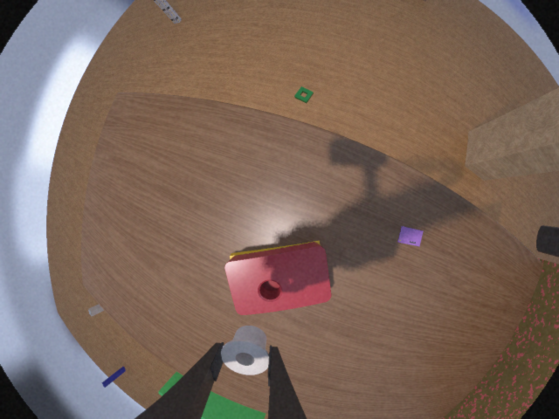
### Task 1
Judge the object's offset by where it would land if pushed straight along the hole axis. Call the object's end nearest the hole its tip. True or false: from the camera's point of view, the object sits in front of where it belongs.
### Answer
False
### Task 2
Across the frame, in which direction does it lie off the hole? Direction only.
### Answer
left
